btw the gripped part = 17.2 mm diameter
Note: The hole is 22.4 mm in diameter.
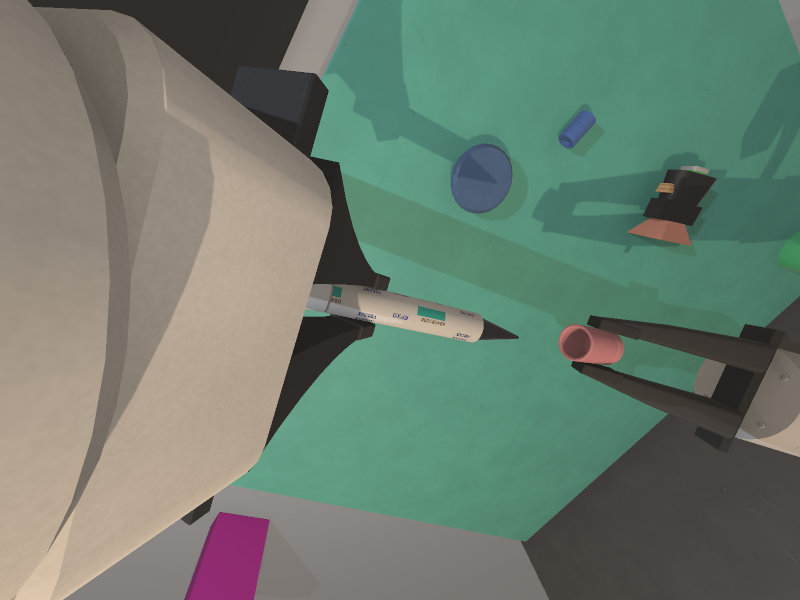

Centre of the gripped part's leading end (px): [517, 337]
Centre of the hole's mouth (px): [574, 342]
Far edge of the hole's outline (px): [560, 340]
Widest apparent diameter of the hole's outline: 30 px
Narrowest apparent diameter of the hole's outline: 28 px
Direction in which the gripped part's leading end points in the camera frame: [0.91, 0.22, 0.37]
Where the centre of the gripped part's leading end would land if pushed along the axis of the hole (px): [588, 348]
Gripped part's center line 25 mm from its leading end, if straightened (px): [485, 332]
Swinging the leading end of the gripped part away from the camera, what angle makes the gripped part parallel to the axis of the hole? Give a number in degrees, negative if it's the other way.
-0.6
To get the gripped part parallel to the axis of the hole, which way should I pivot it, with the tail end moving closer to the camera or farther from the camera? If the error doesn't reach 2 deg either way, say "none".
none
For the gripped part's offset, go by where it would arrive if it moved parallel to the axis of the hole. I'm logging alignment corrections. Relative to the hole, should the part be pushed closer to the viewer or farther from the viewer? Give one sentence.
It should be pushed farther from the viewer.
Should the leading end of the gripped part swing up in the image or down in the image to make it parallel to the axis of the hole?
Up
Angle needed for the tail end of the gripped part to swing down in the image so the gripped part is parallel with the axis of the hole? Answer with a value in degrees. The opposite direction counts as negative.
+3.2
